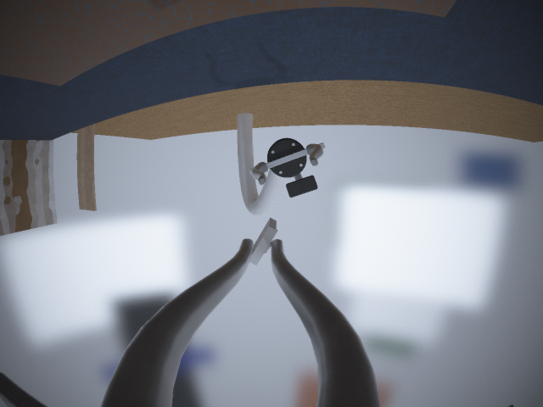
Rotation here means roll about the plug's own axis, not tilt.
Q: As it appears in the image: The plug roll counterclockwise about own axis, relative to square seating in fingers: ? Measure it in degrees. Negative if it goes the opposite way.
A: -28.9
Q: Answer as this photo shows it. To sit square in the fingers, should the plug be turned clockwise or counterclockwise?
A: counterclockwise
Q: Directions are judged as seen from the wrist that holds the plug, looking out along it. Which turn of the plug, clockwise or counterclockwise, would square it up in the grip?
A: counterclockwise
